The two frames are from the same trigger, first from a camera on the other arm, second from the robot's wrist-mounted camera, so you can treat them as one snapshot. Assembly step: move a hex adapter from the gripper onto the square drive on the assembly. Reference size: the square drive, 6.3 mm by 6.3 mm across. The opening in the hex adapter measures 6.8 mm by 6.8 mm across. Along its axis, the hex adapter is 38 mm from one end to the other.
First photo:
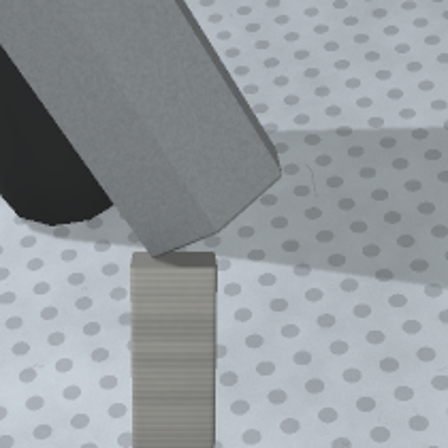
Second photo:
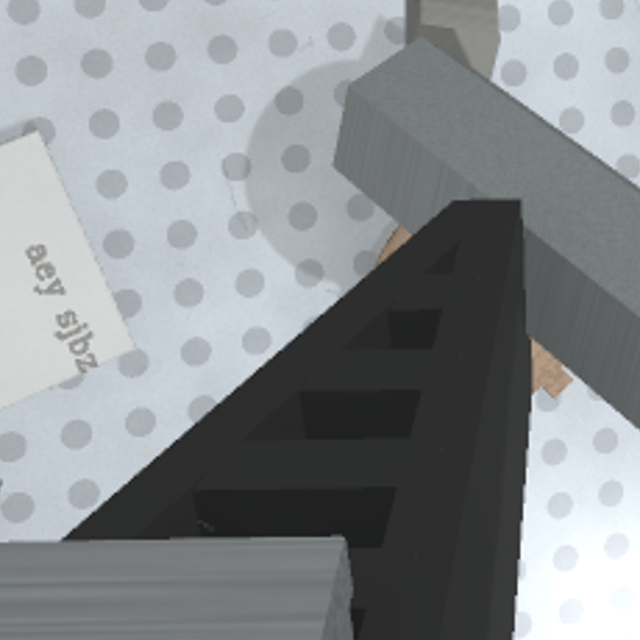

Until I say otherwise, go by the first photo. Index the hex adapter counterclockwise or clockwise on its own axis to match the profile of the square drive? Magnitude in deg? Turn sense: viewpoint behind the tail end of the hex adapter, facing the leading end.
counterclockwise, 3°

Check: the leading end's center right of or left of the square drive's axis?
right

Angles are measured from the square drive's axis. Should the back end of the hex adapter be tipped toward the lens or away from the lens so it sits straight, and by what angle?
Away from the lens, 10°

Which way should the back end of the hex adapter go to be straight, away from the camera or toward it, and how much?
Away from the camera, 10 degrees.

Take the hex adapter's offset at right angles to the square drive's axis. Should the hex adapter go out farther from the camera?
No

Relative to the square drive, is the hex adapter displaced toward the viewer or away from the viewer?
Away from the viewer
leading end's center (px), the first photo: (216, 205)
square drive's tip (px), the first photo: (173, 259)
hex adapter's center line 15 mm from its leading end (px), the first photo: (101, 31)
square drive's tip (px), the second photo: (452, 64)
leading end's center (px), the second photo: (402, 114)
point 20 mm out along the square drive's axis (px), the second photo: (457, 234)
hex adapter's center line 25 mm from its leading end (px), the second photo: (624, 288)
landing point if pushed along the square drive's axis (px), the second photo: (402, 87)
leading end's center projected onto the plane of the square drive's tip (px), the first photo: (216, 253)

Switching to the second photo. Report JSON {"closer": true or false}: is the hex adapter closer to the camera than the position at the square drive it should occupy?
{"closer": false}

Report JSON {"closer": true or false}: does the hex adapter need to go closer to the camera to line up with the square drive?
{"closer": true}
